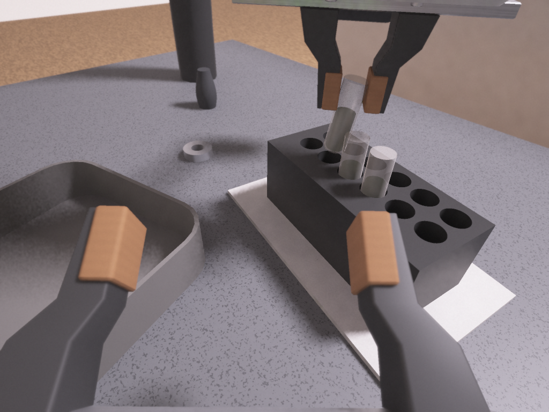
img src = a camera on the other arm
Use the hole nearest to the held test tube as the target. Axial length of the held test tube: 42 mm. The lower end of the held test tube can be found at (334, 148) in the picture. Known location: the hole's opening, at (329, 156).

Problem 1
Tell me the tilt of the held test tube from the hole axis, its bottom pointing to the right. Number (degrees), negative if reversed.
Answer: -8
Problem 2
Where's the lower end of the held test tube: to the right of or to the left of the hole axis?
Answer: right
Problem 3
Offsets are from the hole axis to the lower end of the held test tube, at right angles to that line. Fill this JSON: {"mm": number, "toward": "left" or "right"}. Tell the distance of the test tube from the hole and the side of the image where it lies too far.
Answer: {"mm": 1.7, "toward": "right"}
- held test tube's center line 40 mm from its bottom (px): (355, 82)
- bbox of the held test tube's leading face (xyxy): [324, 142, 343, 153]
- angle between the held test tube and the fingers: 8 degrees
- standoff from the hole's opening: 7.0 mm
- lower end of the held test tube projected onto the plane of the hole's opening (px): (332, 158)
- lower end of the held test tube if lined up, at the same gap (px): (331, 146)
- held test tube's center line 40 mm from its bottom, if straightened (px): (344, 80)
